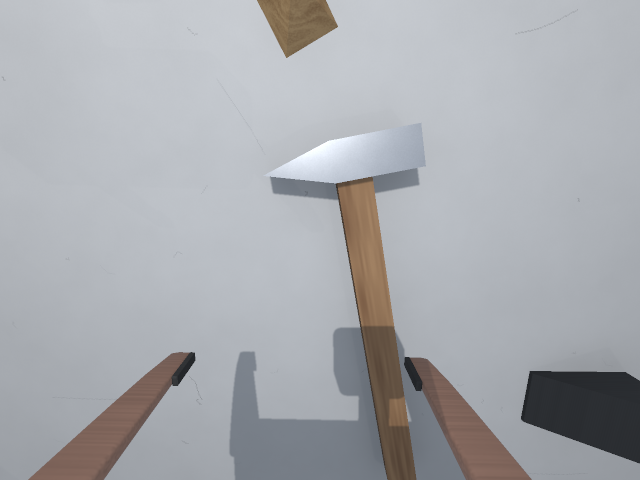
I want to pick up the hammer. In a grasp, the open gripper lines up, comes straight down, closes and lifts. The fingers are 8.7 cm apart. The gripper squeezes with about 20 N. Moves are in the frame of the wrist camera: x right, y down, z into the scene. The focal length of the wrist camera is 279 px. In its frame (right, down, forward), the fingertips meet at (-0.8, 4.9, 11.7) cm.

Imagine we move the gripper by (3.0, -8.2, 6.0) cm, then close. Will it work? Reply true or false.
true

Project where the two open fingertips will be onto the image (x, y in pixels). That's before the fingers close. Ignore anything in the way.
(286, 187) and (423, 191)

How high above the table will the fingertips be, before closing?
0.7 cm

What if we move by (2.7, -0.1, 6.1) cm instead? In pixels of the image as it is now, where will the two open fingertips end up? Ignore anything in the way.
(281, 314) and (418, 317)
